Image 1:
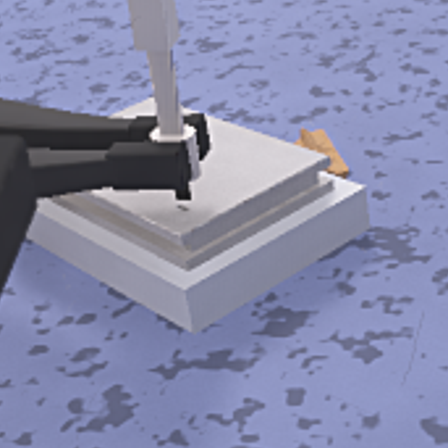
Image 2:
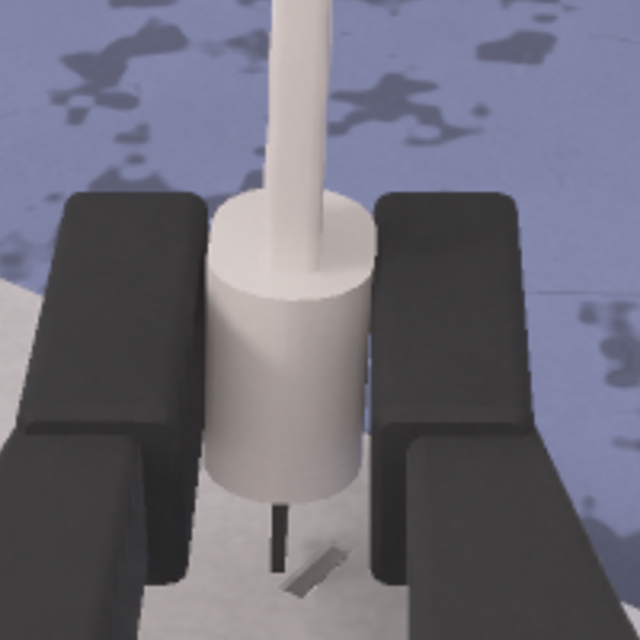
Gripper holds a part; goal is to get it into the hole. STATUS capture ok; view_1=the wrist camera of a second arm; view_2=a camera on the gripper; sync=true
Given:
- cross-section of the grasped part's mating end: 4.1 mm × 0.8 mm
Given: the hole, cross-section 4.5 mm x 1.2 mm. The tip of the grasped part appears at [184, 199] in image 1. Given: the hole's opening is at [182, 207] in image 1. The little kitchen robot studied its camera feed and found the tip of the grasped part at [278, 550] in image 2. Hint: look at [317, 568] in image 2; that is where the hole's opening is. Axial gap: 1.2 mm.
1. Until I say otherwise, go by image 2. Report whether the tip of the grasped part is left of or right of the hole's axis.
Left
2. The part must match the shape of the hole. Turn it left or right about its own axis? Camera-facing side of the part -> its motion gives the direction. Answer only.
Left
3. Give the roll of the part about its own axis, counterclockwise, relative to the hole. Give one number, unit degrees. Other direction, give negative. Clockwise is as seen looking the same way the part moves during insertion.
+34
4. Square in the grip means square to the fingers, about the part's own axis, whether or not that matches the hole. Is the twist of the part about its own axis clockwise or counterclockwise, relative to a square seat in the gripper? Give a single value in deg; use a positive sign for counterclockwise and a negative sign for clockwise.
0
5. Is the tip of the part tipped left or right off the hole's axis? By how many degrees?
Left, 3°
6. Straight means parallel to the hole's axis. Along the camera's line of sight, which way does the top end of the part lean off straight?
Away from the camera
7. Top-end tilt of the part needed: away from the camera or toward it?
The top end needs tilting 2° toward the camera.
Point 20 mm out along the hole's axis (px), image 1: [168, 136]
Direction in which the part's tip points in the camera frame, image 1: [0.07, 0.88, 0.48]
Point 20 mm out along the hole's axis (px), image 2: [310, 258]
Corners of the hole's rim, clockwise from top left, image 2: [283, 586], [332, 542], [350, 550], [301, 595]
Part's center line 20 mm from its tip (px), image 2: [293, 228]
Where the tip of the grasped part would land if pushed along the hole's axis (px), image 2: [279, 568]
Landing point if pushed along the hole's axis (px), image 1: [184, 203]
